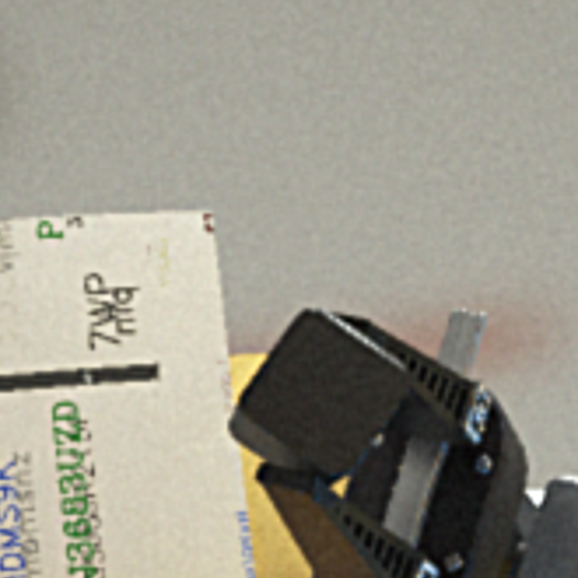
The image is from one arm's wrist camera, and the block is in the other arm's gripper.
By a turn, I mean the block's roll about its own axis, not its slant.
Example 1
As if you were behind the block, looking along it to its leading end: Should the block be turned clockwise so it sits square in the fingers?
yes

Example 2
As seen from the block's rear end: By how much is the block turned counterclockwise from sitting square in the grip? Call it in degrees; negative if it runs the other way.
15.7

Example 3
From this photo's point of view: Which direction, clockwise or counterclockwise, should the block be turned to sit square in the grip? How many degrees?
counterclockwise, 15.7 degrees

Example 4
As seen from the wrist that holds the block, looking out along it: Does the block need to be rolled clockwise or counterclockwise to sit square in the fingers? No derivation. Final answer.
clockwise
